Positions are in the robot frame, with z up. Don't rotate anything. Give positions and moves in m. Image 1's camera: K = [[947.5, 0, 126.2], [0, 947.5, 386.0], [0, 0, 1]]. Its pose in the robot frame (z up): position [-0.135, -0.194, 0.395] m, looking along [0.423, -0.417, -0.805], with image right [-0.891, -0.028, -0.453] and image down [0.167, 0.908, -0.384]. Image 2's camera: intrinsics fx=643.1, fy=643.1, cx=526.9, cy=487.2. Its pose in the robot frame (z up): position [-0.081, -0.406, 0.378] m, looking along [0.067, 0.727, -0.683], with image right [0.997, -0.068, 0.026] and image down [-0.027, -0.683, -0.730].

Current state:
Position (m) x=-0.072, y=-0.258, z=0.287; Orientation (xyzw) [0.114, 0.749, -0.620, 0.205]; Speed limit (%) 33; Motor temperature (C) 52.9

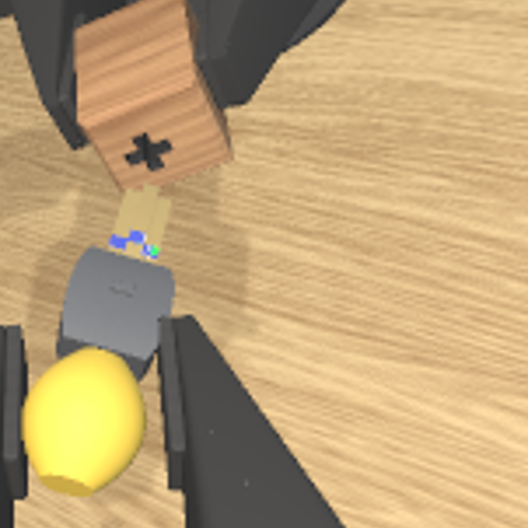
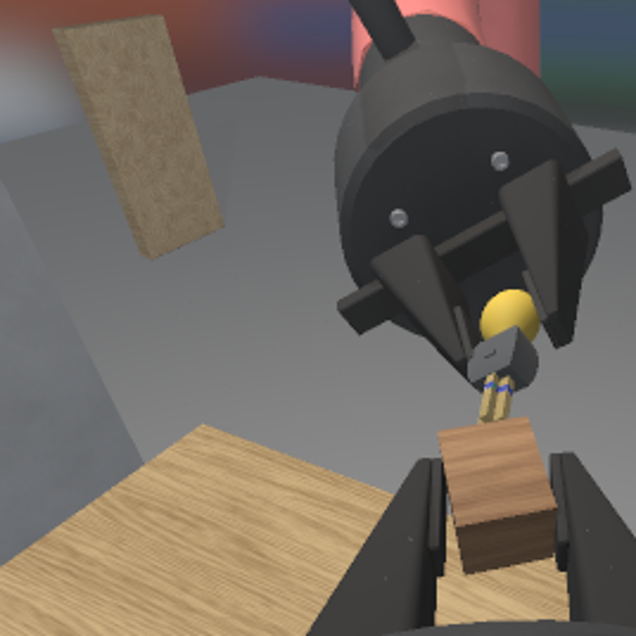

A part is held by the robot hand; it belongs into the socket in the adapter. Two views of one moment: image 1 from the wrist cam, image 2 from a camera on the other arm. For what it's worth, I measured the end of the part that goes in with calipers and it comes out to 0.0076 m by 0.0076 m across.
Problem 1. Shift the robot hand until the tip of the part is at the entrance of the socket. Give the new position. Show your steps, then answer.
Now at x=-0.072, y=-0.258, z=0.287
Move by x=0.000, y=-0.009, z=0.000
x: -0.072 + 0.000 = -0.072
y: -0.258 - 0.009 = -0.267
z: 0.287 + 0.000 = 0.287
=> x=-0.072, y=-0.267, z=0.287
